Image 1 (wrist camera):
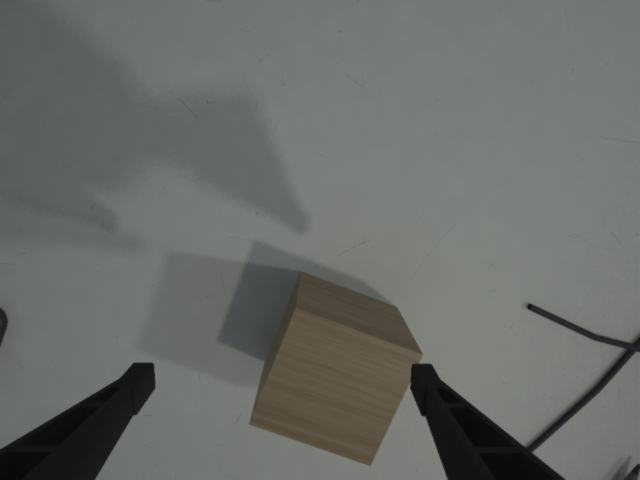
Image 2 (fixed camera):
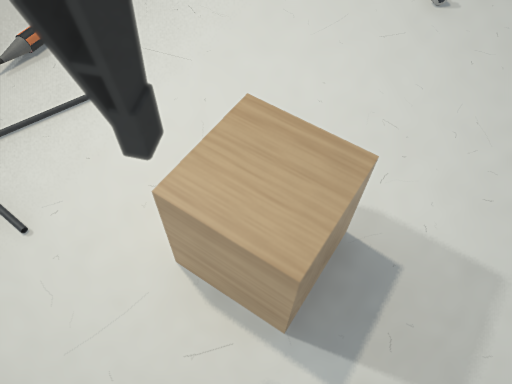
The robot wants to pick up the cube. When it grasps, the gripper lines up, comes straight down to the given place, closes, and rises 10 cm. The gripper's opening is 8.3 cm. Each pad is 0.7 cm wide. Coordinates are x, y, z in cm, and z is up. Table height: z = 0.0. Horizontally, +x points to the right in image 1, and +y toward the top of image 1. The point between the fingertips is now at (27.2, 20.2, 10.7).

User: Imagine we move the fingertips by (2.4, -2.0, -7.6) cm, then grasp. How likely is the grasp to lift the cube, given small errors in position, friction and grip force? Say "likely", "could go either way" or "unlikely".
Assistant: likely
